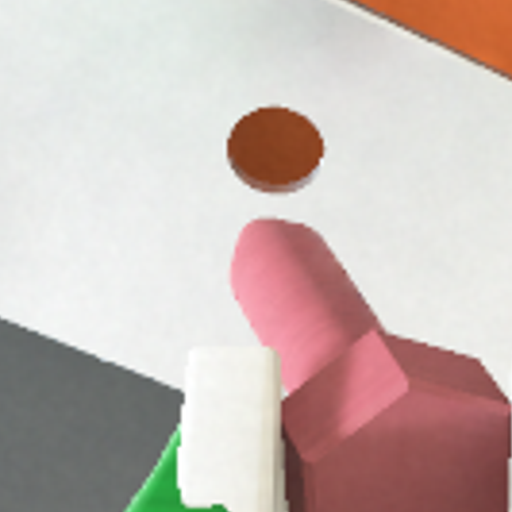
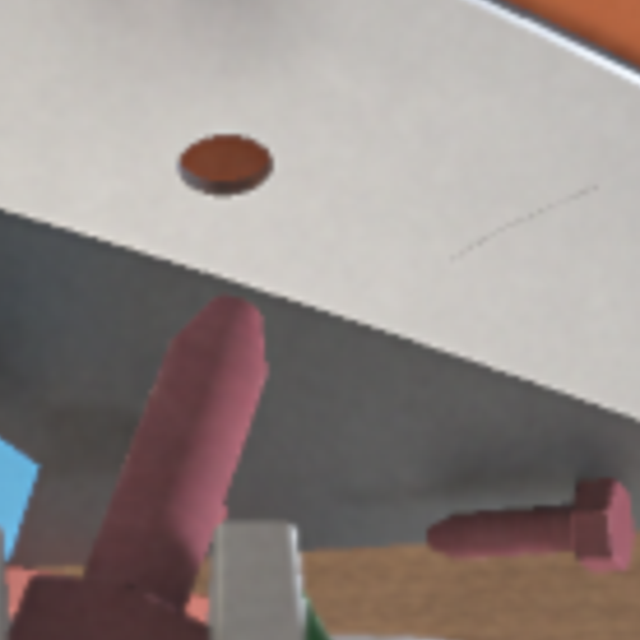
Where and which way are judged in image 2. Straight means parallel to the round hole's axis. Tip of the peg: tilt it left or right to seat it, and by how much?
Left by 19°
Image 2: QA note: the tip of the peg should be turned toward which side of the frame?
Left
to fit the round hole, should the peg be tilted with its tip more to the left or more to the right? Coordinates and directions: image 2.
left
